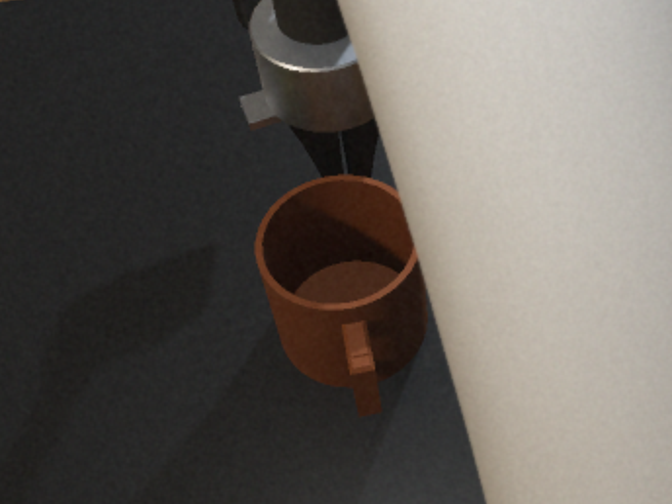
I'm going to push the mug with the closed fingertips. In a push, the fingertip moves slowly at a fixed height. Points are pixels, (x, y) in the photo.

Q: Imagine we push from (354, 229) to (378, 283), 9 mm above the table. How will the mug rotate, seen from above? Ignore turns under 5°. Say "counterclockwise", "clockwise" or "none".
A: clockwise
